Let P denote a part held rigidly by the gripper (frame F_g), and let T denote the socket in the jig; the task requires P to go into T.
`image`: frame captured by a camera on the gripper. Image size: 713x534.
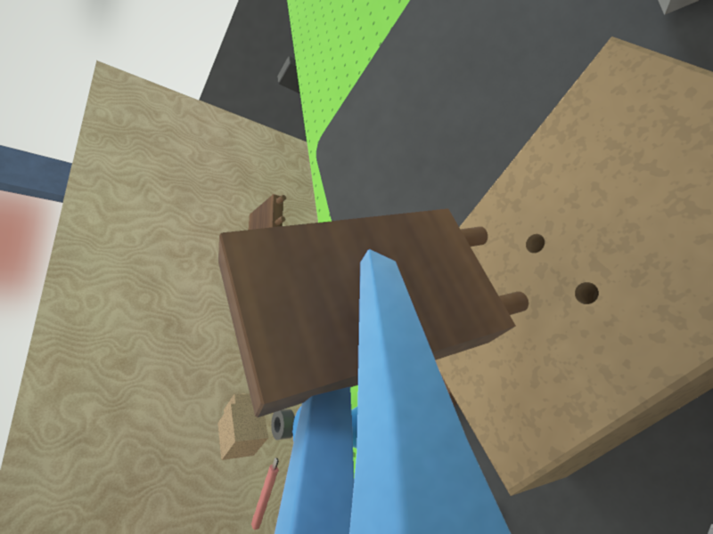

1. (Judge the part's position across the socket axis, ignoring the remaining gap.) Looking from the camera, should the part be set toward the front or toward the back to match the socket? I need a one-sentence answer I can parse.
It should be set toward the front.

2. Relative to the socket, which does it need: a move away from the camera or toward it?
toward

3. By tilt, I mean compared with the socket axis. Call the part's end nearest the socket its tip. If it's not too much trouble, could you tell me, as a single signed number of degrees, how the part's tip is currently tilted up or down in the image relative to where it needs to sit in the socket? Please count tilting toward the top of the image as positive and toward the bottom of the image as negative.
+19°

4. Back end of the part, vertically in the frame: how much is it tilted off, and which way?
19°, down

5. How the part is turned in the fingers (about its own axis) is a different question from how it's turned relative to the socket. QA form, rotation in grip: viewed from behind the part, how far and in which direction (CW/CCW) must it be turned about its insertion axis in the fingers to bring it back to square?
18° CCW

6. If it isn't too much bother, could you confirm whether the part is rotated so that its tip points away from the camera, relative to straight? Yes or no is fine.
No

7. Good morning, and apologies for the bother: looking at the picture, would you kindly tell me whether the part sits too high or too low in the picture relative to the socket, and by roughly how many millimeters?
Too low, by 4.4 mm

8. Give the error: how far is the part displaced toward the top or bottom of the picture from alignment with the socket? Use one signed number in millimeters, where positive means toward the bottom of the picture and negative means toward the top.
+4.4 mm

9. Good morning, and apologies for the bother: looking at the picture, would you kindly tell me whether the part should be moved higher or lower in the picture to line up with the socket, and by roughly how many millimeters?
Higher, by 4.4 mm

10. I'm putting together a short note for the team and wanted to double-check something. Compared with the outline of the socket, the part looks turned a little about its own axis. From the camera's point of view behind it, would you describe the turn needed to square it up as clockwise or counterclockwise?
Counterclockwise

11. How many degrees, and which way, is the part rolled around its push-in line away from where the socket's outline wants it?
16° clockwise.
